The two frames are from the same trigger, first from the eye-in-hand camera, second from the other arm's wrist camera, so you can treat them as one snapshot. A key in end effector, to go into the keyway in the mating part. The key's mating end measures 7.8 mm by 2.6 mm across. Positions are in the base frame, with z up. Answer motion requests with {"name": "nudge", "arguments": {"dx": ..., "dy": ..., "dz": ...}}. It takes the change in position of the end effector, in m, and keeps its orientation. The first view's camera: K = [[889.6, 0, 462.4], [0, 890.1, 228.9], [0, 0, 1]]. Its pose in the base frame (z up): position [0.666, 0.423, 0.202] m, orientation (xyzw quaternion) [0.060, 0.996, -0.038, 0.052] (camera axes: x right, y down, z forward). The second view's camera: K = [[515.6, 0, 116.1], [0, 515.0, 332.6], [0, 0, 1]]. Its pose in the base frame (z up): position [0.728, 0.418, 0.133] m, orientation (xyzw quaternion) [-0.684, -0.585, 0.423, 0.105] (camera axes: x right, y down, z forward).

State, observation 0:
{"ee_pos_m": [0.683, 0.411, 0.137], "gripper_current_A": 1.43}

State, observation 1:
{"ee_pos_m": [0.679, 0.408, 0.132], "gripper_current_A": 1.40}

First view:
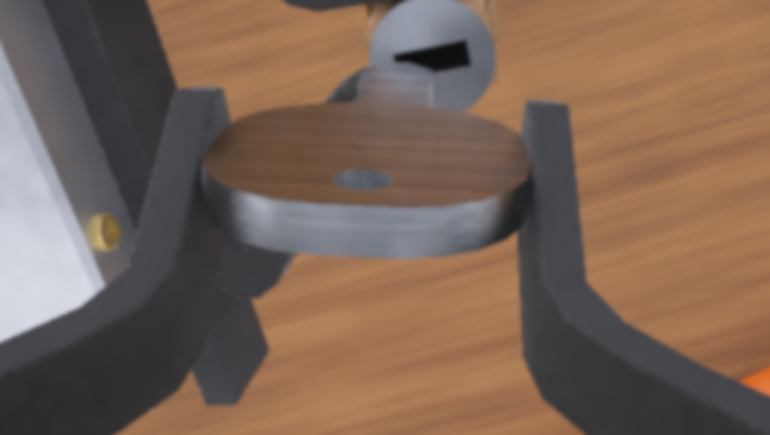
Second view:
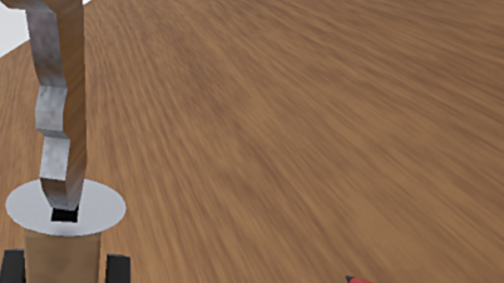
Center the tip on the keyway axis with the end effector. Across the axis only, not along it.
{"name": "nudge", "arguments": {"dx": -0.004, "dy": 0.000, "dz": 0.000}}

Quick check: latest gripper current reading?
1.40 A

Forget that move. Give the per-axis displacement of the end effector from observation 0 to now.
[-0.004, -0.003, -0.005]
